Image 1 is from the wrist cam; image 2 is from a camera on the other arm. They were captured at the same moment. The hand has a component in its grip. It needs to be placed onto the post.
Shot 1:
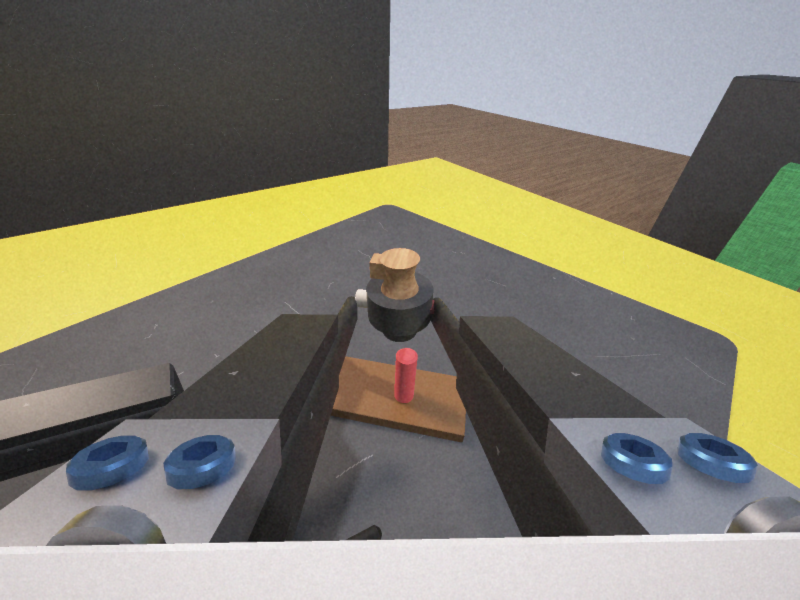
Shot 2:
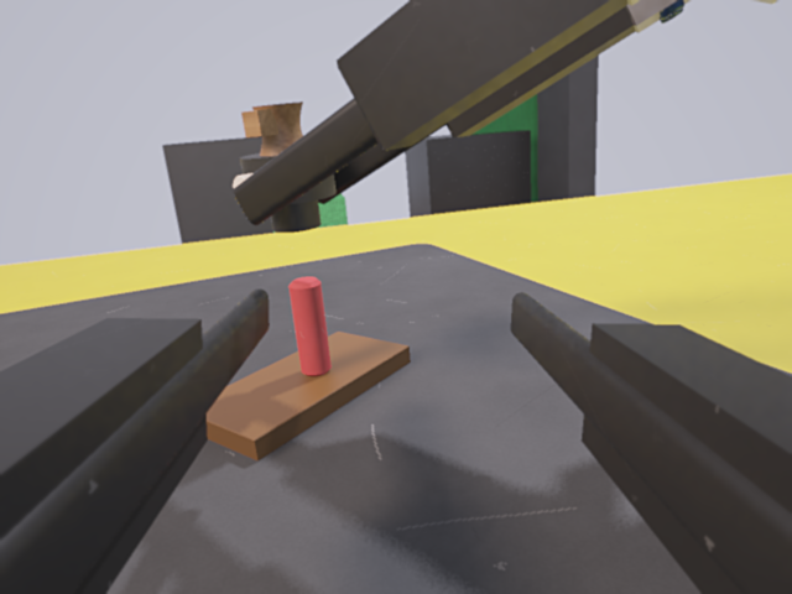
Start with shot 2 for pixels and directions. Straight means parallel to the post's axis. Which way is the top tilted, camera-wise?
Toward the camera.
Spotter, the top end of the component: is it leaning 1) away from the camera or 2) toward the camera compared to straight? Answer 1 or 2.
2
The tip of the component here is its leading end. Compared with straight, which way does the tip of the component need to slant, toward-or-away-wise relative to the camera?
Toward the camera
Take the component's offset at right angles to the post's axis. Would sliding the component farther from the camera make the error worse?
No
